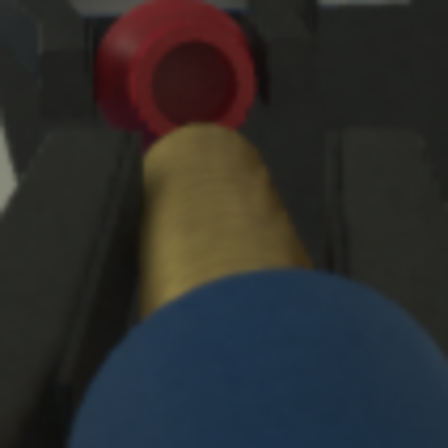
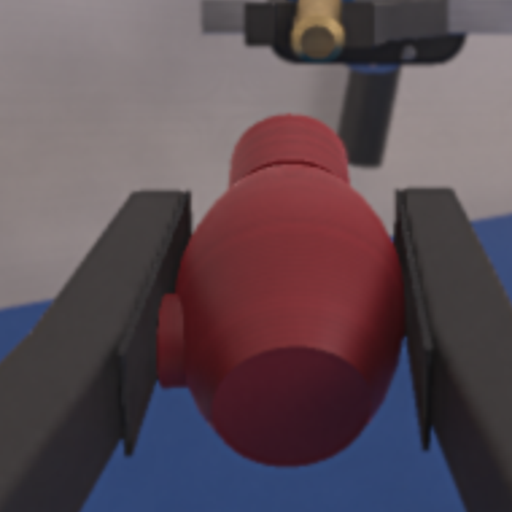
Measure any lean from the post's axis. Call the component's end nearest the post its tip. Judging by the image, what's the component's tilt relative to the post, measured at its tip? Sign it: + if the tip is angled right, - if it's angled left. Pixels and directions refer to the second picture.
-3°

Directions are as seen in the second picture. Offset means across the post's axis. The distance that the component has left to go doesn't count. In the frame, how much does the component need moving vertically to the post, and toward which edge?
2.8 mm, toward the top edge

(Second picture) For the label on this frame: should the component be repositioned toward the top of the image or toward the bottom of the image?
Top

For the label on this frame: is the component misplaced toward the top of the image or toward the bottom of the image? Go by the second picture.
Bottom

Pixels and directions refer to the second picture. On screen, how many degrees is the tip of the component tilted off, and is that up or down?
8°, up

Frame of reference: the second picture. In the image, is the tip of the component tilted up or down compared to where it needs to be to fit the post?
up

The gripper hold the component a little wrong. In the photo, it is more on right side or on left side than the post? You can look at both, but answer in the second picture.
Left side
